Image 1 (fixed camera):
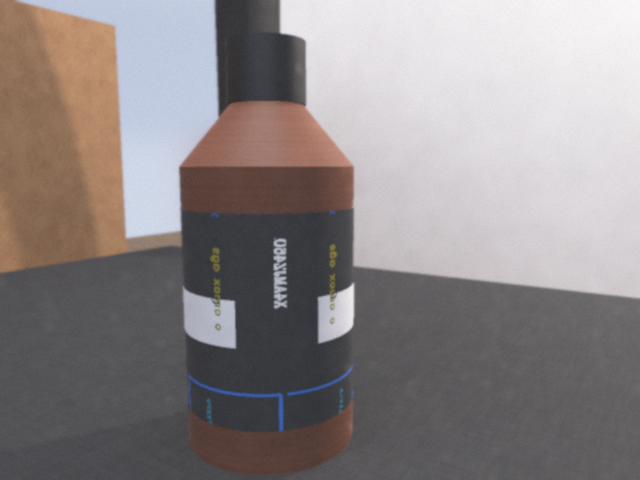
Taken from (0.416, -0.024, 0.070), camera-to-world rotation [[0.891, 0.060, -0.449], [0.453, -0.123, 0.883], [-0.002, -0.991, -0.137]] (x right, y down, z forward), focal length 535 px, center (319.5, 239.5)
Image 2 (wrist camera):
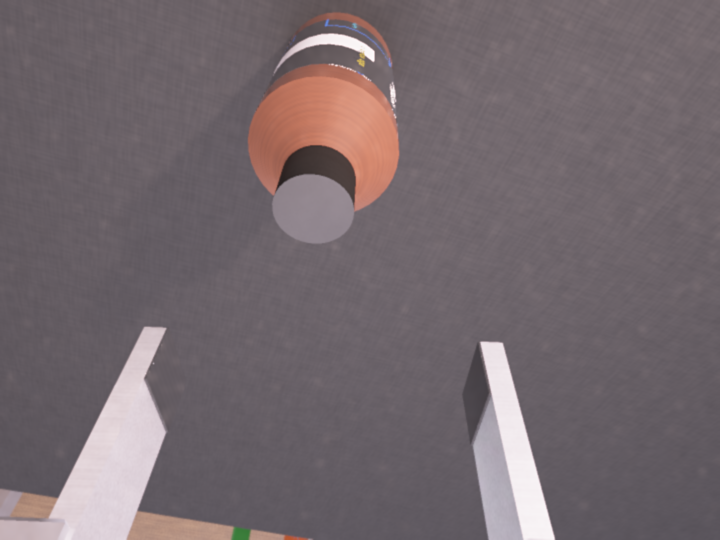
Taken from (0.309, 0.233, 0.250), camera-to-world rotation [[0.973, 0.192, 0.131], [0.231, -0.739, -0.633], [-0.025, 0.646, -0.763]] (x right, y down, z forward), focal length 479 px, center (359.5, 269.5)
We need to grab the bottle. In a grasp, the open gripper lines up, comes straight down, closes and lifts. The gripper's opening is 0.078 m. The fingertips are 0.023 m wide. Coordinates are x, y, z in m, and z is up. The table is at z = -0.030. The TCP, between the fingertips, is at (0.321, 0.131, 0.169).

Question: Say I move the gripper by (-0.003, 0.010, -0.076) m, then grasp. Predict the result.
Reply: It's held firmly, and lifts cleanly.

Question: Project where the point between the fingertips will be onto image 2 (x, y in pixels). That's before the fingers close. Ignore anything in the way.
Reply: (338, 184)
